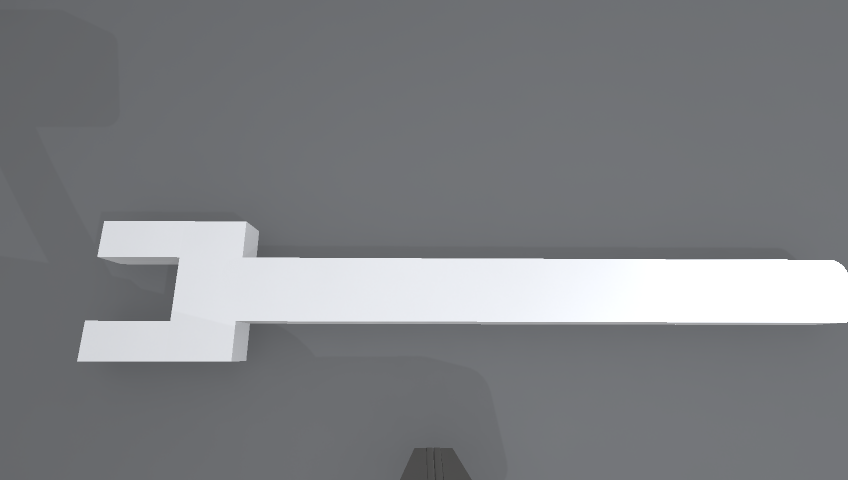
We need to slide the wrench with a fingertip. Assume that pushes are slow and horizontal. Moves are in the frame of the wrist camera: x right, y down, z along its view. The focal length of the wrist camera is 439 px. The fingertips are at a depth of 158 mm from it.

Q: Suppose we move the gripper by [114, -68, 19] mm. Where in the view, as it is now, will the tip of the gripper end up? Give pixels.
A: [715, 270]

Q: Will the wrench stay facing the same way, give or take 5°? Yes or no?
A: No
